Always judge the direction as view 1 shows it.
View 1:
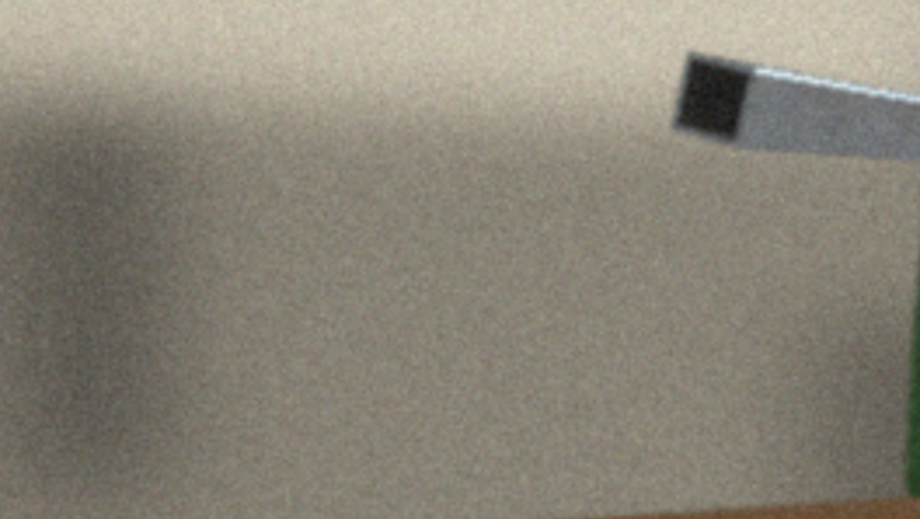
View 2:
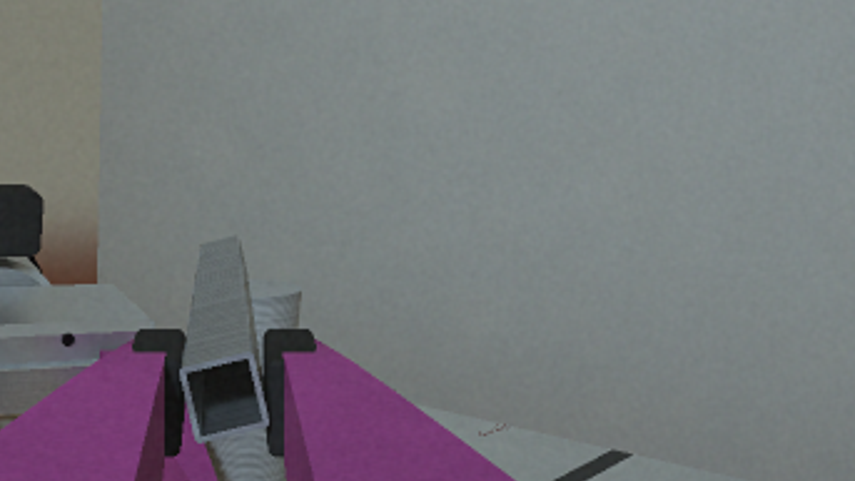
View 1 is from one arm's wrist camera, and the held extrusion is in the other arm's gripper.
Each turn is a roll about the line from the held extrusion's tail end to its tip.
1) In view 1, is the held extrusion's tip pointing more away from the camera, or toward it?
toward
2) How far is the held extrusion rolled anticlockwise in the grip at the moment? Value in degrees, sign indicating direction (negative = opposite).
-13
